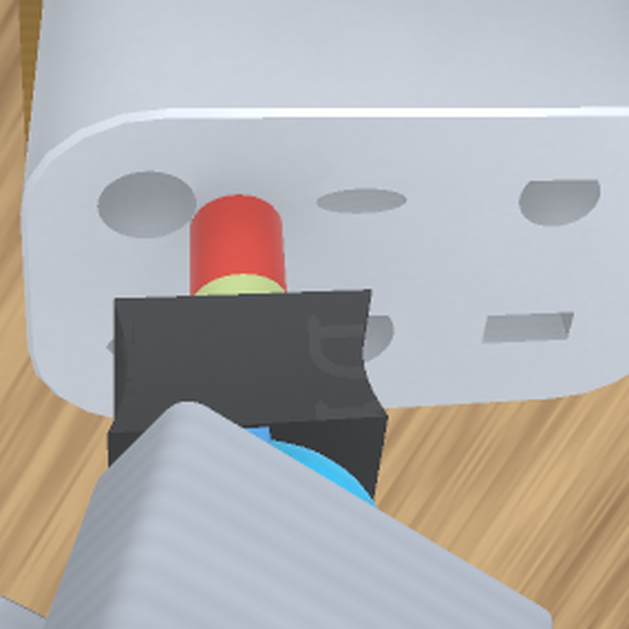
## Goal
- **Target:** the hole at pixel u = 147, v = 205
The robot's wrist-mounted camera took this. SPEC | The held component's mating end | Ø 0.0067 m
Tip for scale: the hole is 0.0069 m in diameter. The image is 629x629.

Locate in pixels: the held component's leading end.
(236, 224)

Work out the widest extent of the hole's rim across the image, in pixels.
99 px

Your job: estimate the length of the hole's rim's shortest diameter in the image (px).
66 px

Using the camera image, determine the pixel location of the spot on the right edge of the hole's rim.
(196, 203)

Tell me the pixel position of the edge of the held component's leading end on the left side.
(189, 226)

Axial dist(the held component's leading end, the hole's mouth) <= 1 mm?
yes

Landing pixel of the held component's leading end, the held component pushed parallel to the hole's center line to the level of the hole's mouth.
(235, 218)

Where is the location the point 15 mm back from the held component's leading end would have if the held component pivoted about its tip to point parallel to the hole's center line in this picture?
(243, 389)

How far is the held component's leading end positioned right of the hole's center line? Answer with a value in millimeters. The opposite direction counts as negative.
6.2

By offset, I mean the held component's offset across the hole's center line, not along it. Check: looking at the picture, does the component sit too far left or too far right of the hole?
Too far right

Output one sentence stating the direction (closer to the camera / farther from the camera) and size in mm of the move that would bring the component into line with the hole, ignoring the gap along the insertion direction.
Move it 1.8 mm closer to the camera.

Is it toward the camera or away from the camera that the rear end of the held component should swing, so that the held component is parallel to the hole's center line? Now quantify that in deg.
toward, 1°

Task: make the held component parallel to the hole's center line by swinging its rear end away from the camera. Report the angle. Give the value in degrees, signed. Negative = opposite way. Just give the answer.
-1
